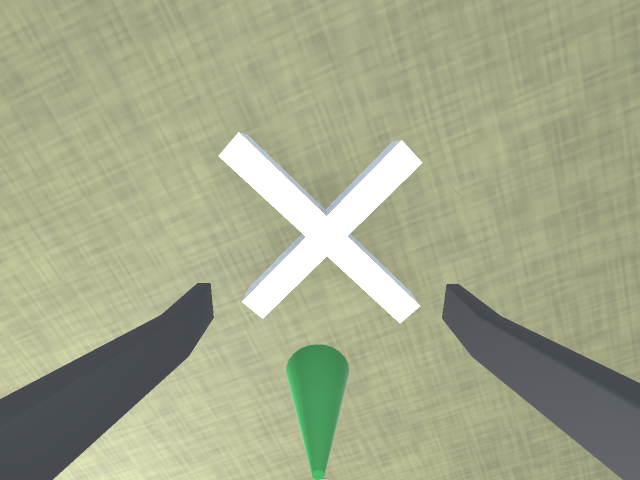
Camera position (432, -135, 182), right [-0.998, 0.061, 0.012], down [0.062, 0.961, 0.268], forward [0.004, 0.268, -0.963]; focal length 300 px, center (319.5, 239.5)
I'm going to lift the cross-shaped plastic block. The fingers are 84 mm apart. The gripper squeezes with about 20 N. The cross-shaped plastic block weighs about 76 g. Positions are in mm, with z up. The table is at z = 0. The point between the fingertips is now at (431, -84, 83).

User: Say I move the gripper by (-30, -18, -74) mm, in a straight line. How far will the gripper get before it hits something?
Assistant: About 70 mm
